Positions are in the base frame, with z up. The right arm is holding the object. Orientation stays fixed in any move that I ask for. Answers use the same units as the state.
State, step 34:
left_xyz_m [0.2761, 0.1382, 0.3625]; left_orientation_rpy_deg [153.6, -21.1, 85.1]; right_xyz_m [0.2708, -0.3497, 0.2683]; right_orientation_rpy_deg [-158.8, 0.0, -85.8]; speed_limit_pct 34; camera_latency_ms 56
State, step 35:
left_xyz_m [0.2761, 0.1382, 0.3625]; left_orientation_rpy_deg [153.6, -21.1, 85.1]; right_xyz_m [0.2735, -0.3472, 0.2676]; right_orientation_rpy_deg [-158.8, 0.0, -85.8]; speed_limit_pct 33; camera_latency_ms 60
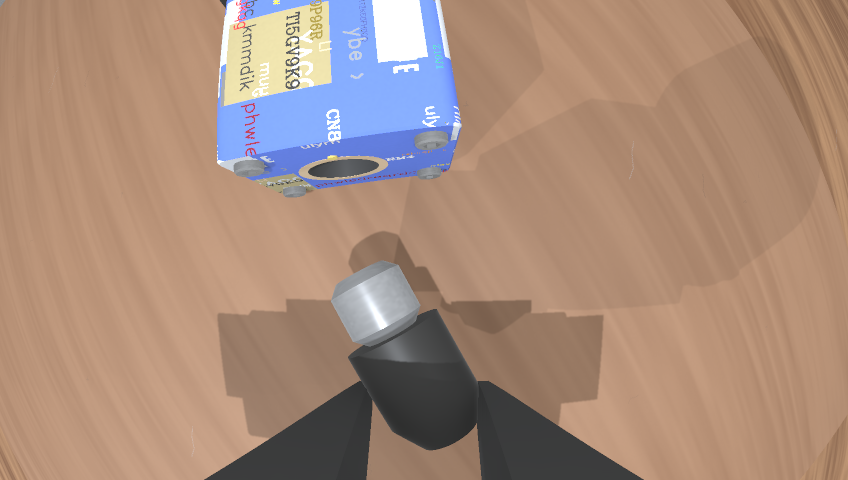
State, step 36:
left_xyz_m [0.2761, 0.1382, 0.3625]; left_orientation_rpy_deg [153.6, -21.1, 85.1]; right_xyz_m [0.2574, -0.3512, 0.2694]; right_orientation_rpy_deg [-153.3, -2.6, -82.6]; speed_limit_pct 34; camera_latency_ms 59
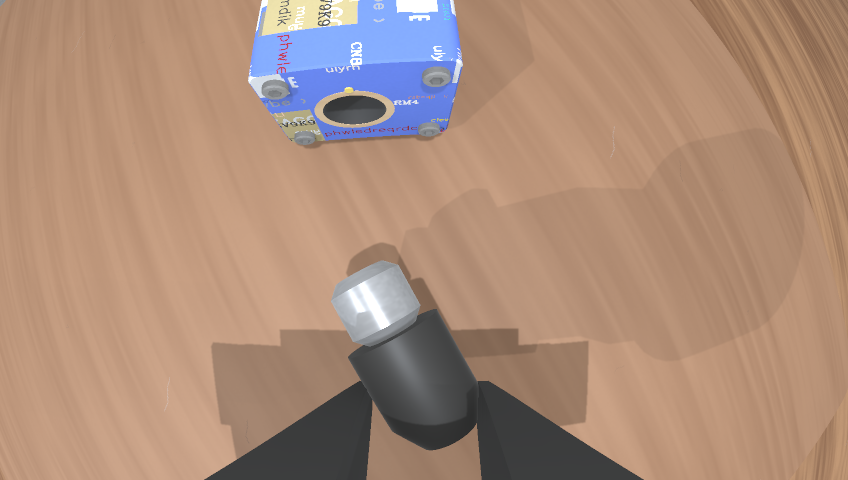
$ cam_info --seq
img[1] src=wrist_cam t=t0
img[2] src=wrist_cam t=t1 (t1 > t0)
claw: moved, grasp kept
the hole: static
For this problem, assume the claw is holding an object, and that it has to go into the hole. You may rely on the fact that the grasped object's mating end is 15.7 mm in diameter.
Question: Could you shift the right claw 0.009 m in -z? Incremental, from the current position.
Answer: [0.0000, 0.0000, -0.0090]
